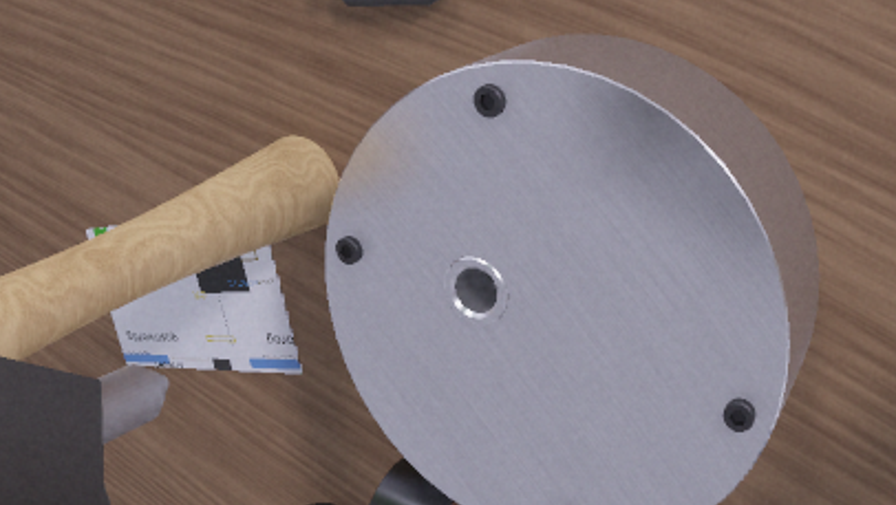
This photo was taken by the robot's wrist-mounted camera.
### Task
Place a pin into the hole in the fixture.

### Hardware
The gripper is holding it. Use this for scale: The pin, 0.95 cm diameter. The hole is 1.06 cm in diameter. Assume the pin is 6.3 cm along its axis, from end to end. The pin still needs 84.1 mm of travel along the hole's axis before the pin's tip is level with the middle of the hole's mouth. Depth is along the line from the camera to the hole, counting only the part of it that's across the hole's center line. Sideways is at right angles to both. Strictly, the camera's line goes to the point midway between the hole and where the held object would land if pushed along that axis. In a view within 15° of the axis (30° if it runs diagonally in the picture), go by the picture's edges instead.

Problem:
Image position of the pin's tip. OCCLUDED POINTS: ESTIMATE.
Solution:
(162, 382)

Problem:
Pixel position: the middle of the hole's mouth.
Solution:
(474, 292)

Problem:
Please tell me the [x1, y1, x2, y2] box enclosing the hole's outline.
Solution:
[453, 269, 495, 314]

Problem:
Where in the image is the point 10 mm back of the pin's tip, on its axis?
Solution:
(121, 401)

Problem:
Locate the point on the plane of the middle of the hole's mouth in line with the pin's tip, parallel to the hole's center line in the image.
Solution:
(425, 224)

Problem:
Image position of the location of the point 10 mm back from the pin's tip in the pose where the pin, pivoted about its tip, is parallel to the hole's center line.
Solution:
(118, 407)

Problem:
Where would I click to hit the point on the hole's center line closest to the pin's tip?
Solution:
(226, 475)

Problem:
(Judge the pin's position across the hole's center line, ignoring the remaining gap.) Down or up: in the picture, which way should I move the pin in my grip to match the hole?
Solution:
down

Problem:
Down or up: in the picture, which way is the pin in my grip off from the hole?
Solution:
up

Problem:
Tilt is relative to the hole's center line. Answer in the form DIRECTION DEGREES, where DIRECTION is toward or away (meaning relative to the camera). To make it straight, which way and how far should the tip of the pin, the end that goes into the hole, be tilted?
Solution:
toward 8

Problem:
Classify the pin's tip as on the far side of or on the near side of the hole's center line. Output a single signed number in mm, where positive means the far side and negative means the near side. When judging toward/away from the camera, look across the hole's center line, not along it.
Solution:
1

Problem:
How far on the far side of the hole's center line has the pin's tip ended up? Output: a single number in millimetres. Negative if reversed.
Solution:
1

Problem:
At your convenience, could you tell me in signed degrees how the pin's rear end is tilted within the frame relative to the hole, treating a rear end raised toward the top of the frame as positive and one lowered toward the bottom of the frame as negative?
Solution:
+3°
